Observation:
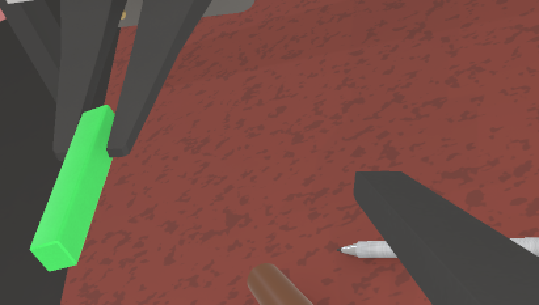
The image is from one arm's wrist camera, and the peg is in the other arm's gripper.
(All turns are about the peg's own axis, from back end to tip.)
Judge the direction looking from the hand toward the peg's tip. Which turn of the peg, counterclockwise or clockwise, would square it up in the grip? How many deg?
Counterclockwise, 16.4°

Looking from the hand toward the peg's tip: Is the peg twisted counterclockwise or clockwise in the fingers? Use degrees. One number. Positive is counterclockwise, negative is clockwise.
-16.4

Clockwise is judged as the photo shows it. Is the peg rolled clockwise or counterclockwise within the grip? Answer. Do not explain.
Counterclockwise
